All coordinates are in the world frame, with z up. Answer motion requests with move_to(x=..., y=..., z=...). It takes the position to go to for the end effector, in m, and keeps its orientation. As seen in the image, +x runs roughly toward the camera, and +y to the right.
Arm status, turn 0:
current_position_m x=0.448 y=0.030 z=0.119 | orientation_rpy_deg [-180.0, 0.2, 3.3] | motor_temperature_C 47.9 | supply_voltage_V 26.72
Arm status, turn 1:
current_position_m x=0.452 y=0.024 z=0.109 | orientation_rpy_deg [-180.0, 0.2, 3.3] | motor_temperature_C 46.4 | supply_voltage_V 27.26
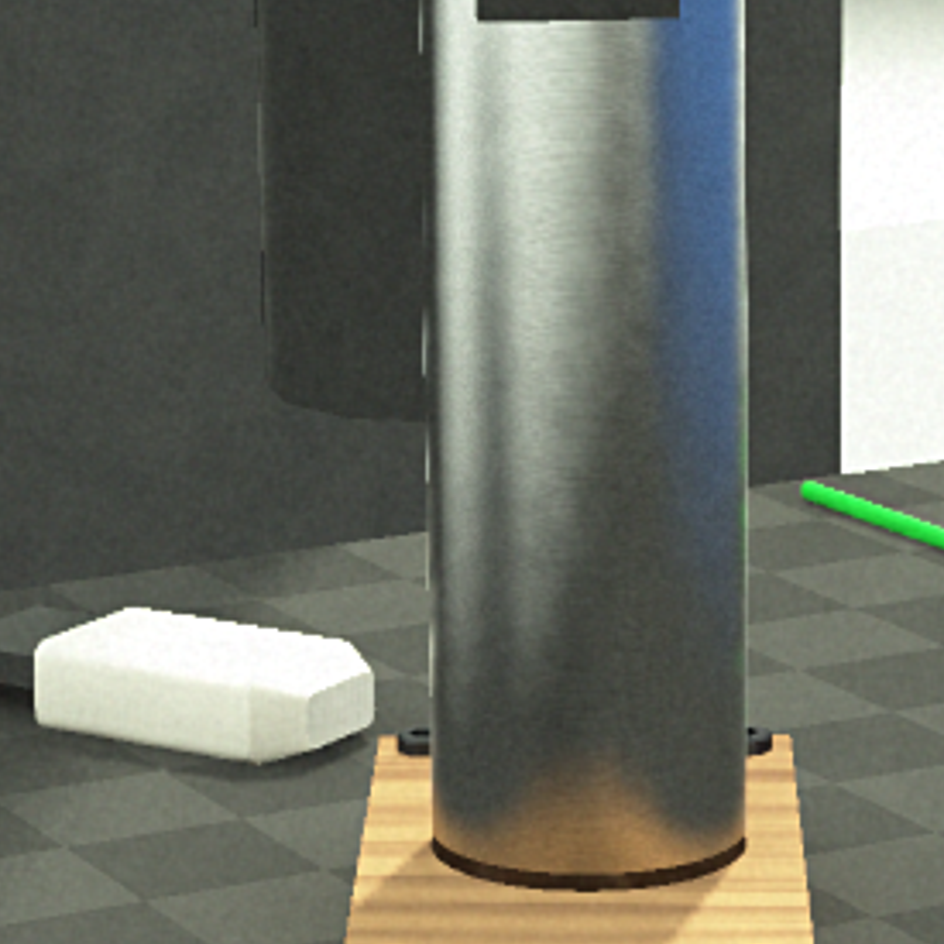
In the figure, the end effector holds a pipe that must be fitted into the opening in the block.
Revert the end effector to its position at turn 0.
move_to(x=0.448, y=0.030, z=0.119)
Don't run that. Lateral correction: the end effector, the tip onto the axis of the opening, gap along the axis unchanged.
move_to(x=0.452, y=0.024, z=0.109)
